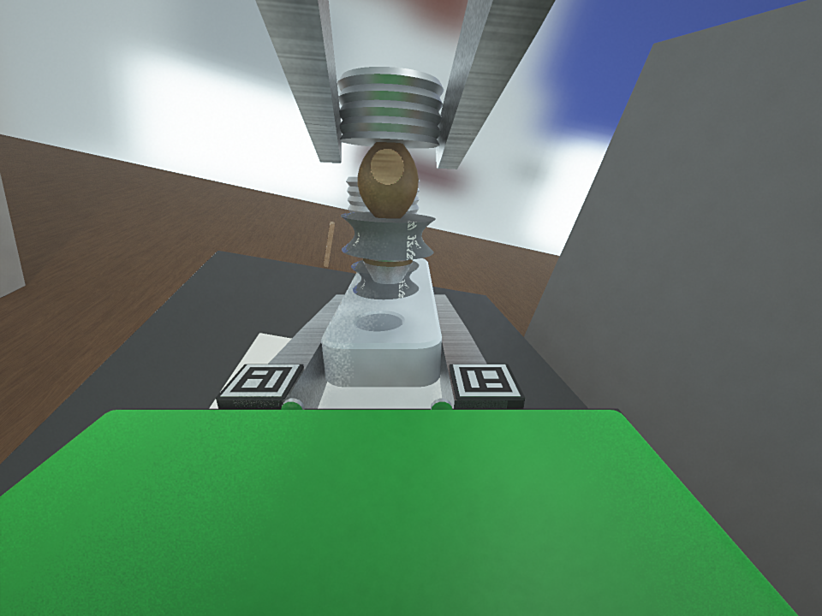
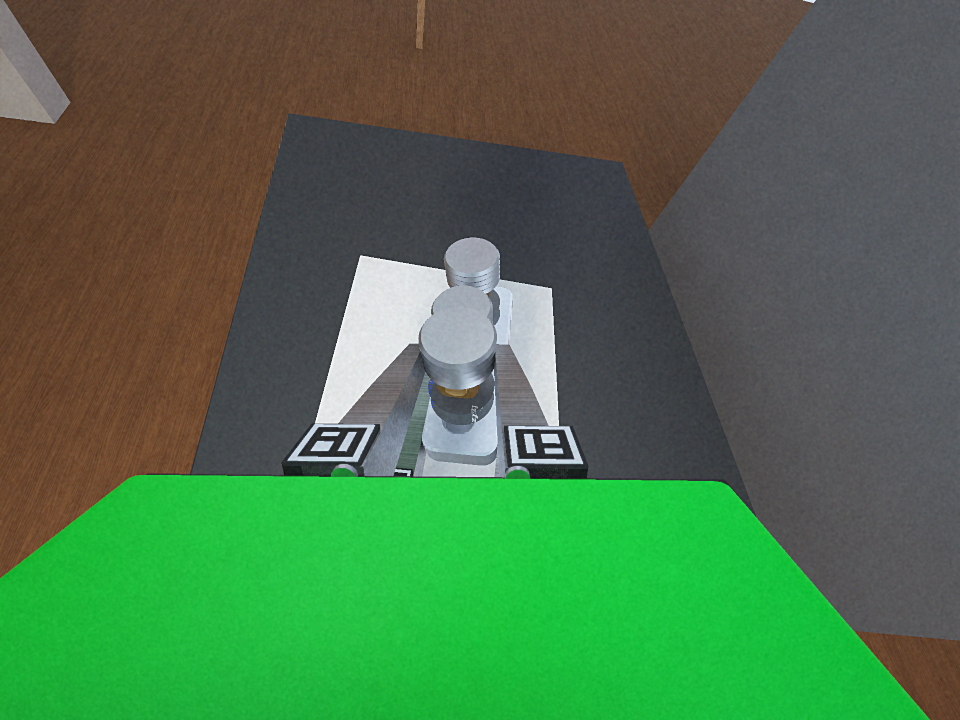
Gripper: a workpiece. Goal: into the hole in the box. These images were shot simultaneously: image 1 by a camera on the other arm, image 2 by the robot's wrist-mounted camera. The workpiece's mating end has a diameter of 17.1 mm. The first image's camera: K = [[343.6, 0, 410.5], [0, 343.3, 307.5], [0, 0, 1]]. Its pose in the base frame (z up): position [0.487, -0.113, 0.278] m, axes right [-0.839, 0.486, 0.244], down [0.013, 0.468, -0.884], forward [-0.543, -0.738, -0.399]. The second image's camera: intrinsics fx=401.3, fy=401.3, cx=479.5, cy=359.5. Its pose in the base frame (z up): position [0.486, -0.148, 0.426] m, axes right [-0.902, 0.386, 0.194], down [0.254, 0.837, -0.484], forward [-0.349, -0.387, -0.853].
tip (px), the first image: (387, 280)
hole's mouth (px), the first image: (379, 320)
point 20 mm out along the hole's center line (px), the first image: (377, 268)
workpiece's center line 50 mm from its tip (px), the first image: (390, 121)
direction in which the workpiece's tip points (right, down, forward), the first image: [-0.04, 0.93, 0.35]
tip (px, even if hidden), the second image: (463, 406)
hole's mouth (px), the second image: (459, 418)
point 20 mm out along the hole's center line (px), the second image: (455, 401)
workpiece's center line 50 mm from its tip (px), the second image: (458, 349)
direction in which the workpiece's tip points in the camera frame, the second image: [0.00, 0.57, 0.82]
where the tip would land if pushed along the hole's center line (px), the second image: (465, 419)
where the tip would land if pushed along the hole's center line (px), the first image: (388, 320)
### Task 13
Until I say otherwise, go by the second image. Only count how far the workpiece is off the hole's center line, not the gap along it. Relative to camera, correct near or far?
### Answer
Far
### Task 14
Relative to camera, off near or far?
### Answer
Near
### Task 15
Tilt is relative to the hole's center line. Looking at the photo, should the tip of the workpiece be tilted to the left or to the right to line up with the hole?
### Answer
To the right.
